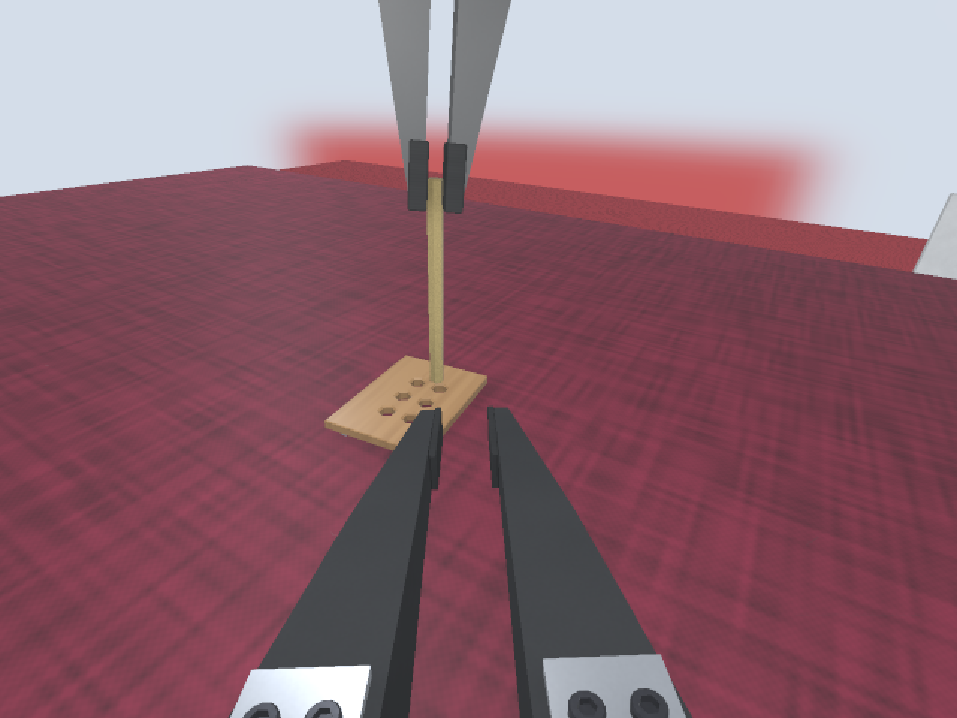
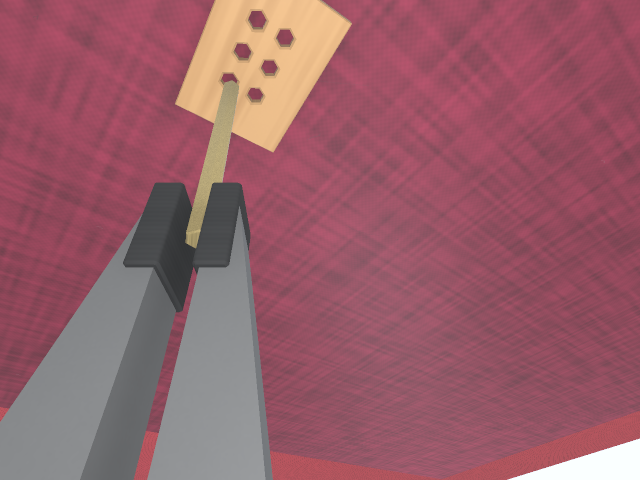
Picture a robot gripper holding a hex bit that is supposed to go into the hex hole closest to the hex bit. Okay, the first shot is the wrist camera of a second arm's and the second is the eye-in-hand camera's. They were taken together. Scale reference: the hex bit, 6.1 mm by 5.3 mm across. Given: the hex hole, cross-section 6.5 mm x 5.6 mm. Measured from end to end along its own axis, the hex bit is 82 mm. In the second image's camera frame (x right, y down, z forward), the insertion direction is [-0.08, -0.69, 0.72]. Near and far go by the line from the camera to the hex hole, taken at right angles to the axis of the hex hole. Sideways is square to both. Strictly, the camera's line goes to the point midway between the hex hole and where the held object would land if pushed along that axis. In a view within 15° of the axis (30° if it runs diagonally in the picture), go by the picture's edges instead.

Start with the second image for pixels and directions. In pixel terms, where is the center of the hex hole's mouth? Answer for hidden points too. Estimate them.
x=229, y=81
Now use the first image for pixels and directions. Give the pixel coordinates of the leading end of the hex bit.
x=436, y=380
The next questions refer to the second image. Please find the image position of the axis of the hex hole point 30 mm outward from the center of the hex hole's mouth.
x=220, y=118
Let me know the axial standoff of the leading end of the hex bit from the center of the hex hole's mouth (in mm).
3
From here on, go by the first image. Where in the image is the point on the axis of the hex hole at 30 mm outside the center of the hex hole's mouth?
x=439, y=324
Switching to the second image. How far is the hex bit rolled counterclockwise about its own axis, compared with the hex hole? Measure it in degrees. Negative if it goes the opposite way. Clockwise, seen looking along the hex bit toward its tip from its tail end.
+17
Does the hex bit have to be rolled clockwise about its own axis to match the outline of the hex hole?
Yes
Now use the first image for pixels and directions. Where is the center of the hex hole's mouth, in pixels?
x=439, y=388
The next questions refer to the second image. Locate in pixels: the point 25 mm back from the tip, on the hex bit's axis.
x=224, y=118
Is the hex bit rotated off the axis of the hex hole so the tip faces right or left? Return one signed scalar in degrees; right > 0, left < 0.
0
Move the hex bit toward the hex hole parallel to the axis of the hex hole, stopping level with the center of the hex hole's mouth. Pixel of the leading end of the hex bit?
x=232, y=84
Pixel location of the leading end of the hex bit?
x=231, y=87
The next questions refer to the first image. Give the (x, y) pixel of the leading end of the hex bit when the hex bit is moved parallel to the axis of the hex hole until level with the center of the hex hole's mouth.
x=436, y=387
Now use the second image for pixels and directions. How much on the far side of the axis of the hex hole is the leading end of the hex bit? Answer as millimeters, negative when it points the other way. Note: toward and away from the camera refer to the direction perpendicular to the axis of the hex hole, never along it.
+1
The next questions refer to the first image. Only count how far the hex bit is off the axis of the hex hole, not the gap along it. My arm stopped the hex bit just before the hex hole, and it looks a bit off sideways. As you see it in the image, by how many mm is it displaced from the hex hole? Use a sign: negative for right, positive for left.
+1 mm
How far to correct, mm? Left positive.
-1 mm
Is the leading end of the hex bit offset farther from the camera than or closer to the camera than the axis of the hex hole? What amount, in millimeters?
1 mm farther
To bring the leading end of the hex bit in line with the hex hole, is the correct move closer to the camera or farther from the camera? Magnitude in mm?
1 mm closer
